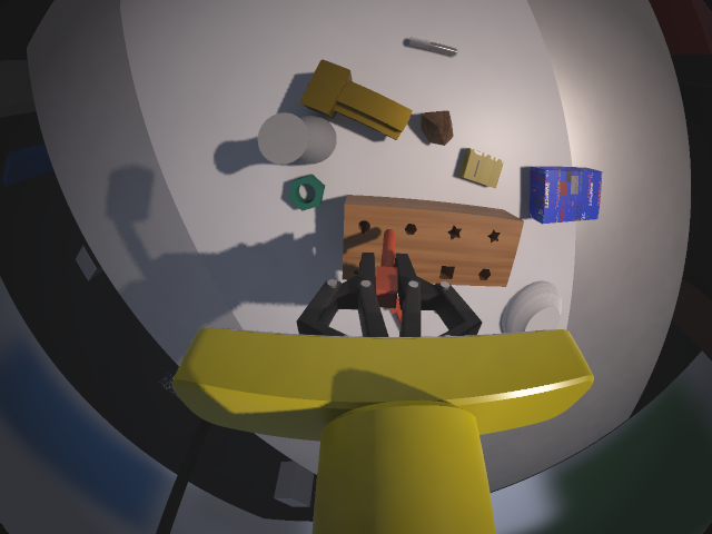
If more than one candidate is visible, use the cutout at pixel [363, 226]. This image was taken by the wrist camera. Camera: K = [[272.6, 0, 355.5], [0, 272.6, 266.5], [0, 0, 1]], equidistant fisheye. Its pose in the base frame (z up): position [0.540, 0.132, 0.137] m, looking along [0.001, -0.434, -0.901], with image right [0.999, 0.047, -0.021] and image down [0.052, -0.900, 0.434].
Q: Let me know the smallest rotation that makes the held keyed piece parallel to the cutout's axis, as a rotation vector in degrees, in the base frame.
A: [-8, 6, 0]
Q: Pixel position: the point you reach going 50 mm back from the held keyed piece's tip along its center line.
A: [386, 275]
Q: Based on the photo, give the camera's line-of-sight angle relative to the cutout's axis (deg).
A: 17 degrees
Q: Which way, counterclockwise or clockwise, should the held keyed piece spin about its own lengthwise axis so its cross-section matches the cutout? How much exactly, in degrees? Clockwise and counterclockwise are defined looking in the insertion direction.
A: Clockwise, 2 degrees
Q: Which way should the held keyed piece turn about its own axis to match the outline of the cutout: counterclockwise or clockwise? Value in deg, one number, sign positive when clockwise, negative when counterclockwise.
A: 2
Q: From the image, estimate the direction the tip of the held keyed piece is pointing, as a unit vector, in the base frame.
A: [0.10, 0.13, -0.99]
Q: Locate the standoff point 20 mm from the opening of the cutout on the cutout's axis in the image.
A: [364, 235]
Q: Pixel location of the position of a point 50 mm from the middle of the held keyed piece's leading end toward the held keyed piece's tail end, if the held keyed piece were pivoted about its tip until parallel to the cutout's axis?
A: [398, 265]
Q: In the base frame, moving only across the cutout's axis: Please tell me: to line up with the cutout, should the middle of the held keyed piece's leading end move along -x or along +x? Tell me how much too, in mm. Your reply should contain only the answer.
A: -x, 17.5 mm
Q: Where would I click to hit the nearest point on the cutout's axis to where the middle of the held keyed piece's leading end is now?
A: [363, 231]
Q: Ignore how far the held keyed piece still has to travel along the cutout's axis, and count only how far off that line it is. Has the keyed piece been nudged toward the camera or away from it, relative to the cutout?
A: Away from it
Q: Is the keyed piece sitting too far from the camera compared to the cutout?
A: Yes
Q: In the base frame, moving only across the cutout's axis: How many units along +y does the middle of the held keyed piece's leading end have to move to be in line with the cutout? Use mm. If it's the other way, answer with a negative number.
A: 0.9
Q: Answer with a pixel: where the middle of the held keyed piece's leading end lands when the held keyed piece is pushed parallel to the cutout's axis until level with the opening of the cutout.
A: [388, 228]
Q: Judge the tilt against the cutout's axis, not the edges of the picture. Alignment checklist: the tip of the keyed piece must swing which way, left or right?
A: left
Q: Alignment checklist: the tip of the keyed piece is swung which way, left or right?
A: right
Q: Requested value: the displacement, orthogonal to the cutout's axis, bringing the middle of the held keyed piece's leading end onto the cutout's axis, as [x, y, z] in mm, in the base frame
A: [-17.5, 0.9, 0.0]
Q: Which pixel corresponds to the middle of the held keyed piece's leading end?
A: [389, 234]
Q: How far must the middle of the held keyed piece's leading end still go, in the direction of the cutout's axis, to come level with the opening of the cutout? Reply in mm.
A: Unclear from this far: probably 3 to 23 mm. A closer look would help.
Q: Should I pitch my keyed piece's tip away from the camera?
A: Yes.
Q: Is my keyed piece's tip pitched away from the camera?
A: No.
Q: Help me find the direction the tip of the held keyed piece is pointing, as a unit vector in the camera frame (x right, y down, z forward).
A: [0.13, -0.54, 0.83]
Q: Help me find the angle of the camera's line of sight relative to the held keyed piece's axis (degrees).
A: 26 degrees
